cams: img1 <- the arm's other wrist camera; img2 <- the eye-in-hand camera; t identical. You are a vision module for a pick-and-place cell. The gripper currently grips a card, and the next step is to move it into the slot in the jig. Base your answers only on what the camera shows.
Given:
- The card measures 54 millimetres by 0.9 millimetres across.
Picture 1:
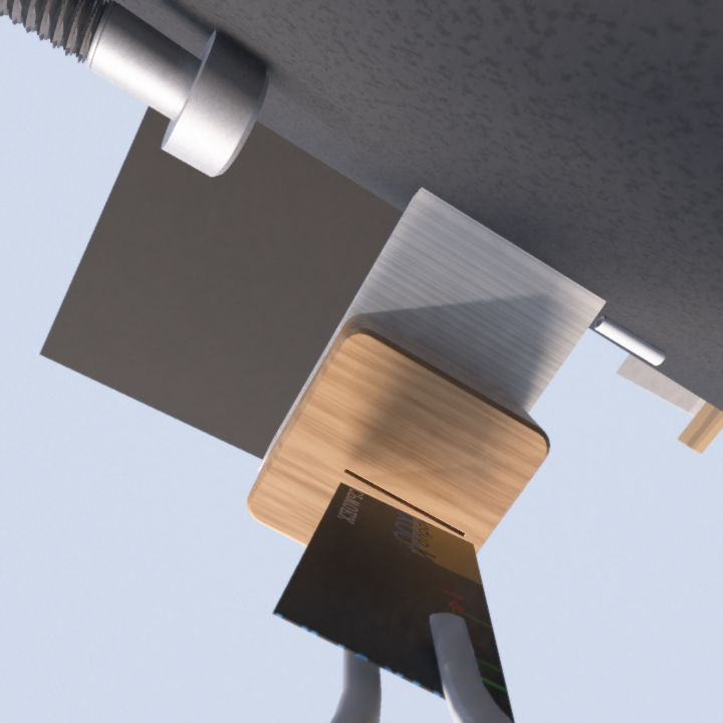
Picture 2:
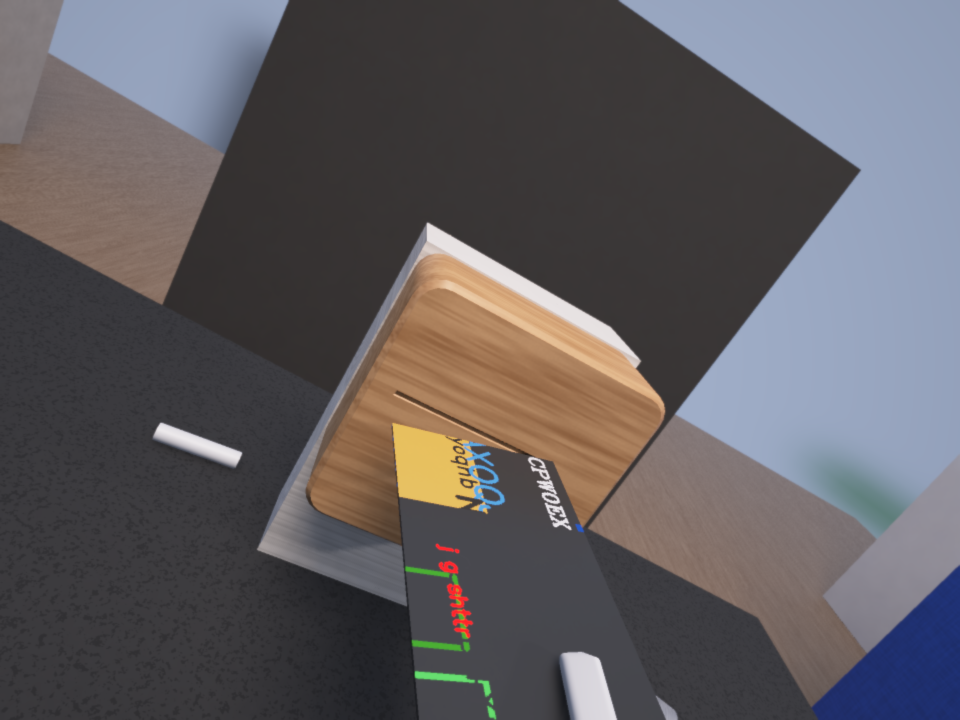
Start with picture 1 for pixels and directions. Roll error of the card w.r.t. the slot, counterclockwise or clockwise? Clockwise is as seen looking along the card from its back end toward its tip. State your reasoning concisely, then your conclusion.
Across its tip, its midline runs from [343, 484] to [469, 543]
Matched to the slot, that would run from [347, 476] to [465, 550]
So it's rolled about 7° counterclockwise
Answer: Counterclockwise

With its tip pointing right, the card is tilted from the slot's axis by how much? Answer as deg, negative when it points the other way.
5

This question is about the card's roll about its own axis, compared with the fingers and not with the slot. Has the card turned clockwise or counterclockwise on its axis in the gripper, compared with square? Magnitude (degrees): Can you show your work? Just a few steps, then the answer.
Across its tip, its midline runs from [343, 484] to [469, 543]
Square in the fingers, that would run from [338, 512] to [475, 514]
So it's rolled about 25° clockwise
Answer: Clockwise, 25 degrees

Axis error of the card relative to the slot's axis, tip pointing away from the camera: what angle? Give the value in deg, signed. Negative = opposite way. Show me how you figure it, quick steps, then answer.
If it were straight, the card would be seen about 30° from end-on
It's seen about 21° from end-on
Its back end leans 30 - 21 = 9° closer to the camera, so its tip points farther from the camera
Answer: 9

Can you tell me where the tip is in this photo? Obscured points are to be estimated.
[405, 513]

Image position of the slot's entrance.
[405, 503]

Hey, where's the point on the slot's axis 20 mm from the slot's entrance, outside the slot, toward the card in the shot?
[409, 531]

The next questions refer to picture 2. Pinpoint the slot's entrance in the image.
[472, 429]

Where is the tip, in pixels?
[476, 443]

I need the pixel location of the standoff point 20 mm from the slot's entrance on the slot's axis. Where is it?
[477, 463]

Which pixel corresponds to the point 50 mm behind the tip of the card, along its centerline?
[514, 580]

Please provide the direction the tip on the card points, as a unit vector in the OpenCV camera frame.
[-0.18, -0.51, 0.84]

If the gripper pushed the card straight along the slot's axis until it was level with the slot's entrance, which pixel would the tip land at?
[474, 430]

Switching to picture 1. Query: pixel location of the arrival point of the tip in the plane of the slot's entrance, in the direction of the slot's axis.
[404, 502]

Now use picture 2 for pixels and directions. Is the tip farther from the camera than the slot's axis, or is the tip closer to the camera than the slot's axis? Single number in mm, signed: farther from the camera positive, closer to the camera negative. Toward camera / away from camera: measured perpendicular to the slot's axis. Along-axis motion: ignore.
0.4
